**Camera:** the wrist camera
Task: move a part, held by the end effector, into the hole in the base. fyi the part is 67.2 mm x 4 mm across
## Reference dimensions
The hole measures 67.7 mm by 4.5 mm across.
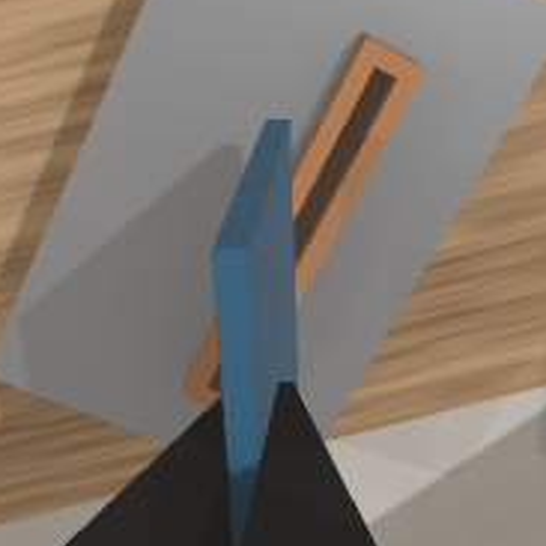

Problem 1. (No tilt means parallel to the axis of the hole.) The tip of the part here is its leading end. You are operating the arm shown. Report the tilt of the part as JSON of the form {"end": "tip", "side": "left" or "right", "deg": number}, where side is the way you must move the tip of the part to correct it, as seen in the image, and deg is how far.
{"end": "tip", "side": "left", "deg": 8}
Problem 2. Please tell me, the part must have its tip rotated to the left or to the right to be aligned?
To the left.
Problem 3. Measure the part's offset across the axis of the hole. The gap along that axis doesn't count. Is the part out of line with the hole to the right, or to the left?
left
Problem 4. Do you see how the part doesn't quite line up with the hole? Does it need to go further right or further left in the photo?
It needs to go further right.
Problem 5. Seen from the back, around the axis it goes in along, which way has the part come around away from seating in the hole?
Counterclockwise
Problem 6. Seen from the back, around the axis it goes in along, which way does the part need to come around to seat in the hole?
Clockwise
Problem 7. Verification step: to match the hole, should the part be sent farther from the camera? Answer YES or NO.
NO
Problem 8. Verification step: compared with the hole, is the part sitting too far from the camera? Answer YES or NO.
YES
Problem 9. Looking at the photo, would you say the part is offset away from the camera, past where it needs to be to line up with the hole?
Yes
